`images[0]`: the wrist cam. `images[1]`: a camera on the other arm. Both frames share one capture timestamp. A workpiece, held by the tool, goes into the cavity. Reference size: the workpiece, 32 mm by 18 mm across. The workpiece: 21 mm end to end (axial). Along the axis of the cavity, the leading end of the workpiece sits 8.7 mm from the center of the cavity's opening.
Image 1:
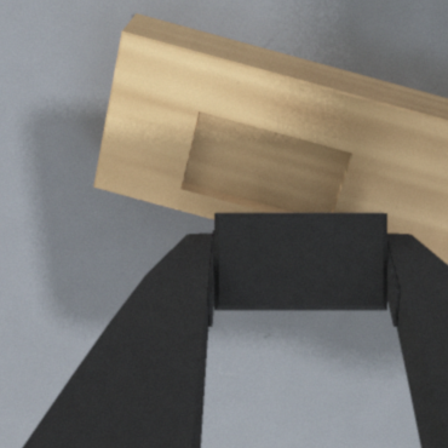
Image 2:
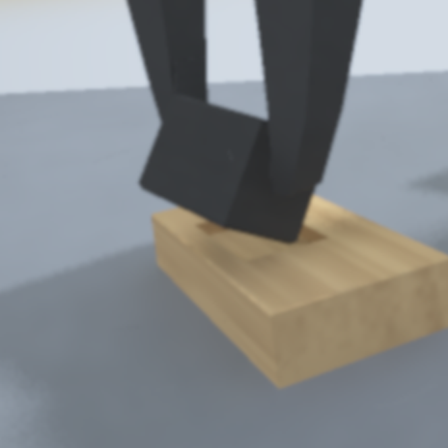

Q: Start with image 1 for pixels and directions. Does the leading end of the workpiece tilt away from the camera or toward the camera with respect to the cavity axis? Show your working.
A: Leading end at (295, 255)
20 mm back along its center line: (300, 261)
If it were straight, that would be at (288, 311)
The difference has a component of 43.7 px toward the camera
At about 4.52 px/mm, that's 43.7 / 4.52 = 9.7 mm
Its tail end leans asin(9.7 / 20) = 29° that way, so its leading end points away from the camera
So: away

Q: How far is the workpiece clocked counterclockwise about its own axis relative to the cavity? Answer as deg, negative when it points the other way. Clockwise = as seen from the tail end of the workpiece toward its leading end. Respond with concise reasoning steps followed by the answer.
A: Across its leading end, its midline runs from (223, 255) to (368, 255)
Matched to the cavity, that would run from (225, 236) to (366, 275)
So it's rolled about 15° counterclockwise
So: 15

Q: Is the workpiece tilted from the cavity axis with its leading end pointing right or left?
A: left

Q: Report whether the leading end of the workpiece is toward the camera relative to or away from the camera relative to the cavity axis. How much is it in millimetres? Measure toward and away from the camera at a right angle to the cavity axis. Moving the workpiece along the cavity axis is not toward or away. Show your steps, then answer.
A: Image 1: leading end at (295, 255), cavity at (265, 171)
Image 2: leading end at (213, 216), cavity at (258, 231)
Let g be the gap along the axis, d the offset away from image 1's camera, and s the offset to the right in image 1
s ≈ 9.3 mm
In image 1 it looks 15.6 mm out along the axis: 0.45 g + 0.89 d - 0.05 s = 15.6
In image 2 it looks 4.2 mm out along the axis: 0.96 g - 0.12 d - 0.26 s = 4.2
Solving: g = 8.6 mm, d = 13.7 mm
So: away, 13.7 mm

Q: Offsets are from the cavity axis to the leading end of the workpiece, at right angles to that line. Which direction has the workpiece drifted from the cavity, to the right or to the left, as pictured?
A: It has drifted to the right.

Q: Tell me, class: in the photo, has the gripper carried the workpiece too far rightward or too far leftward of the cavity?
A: It has carried it too far rightward.
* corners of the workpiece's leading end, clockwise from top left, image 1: (223, 216), (368, 216), (368, 294), (223, 294)
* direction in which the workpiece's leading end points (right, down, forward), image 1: [0.00, 0.03, 1.00]
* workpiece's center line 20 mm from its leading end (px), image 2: (248, 120)
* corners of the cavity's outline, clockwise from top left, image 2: (194, 224), (270, 206), (329, 237), (243, 261)
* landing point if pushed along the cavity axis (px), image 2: (218, 258)
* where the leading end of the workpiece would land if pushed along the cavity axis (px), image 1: (298, 234)

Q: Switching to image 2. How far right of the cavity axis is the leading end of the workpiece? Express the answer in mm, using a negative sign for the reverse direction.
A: -8.7

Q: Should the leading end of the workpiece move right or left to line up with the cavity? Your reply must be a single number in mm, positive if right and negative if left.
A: 8.7
